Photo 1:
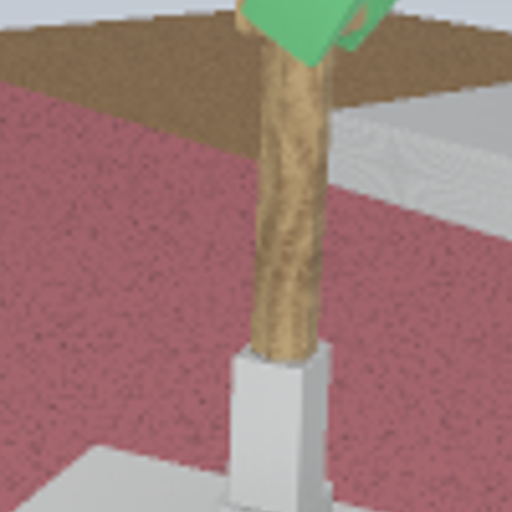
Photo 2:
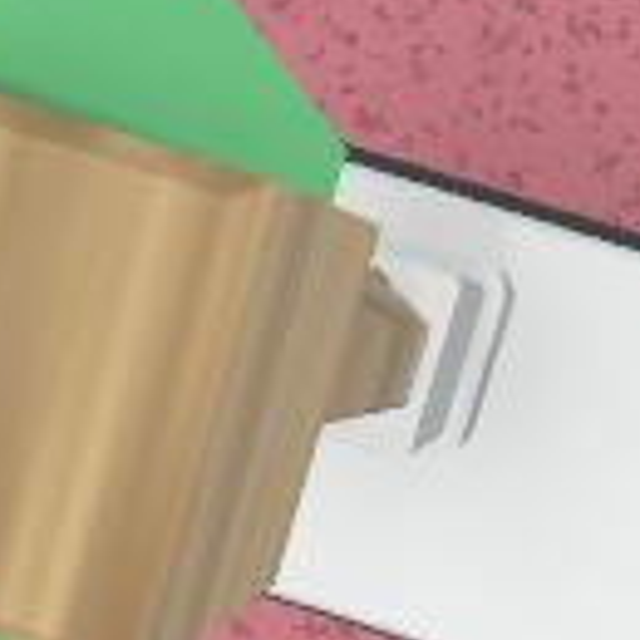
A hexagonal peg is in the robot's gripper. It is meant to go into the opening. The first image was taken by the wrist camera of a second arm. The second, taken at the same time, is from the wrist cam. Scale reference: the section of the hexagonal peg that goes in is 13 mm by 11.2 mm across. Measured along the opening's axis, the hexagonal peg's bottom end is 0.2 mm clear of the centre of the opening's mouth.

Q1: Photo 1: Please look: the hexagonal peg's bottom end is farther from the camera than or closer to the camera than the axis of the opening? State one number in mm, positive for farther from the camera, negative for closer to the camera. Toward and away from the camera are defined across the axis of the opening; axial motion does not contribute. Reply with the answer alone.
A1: -0.2

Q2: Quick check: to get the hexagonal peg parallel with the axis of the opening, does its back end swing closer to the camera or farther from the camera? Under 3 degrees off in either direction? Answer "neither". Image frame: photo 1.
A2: neither
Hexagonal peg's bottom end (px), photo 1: [283, 349]
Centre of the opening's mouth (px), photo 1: [282, 349]
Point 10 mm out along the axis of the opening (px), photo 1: [285, 300]
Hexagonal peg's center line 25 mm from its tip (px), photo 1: [290, 224]
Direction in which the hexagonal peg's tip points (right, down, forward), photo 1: [-0.04, 0.97, 0.24]
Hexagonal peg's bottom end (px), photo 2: [349, 343]
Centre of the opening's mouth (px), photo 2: [352, 345]
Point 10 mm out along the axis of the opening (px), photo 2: [333, 346]
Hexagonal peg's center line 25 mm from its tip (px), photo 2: [294, 345]
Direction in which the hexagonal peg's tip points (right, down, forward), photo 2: [0.14, -0.17, 0.98]
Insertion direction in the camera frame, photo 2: [0.13, -0.16, 0.98]
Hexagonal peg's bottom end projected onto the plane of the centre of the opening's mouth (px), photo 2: [350, 343]
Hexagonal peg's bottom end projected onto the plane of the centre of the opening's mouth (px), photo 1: [283, 350]
